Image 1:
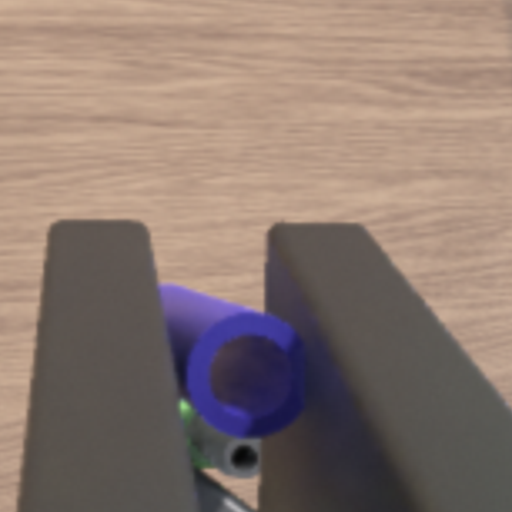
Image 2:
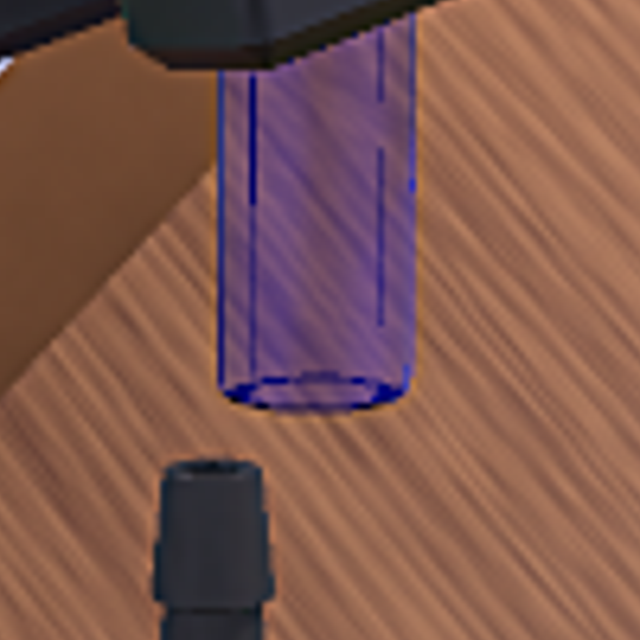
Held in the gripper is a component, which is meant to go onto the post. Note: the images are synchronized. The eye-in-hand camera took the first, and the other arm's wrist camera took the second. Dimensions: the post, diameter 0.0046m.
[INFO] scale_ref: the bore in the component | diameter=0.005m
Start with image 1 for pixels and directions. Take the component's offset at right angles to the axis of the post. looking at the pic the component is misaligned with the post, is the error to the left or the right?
to the left
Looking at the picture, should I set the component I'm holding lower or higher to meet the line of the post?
lower
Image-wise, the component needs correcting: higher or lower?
Lower
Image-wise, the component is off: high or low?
High
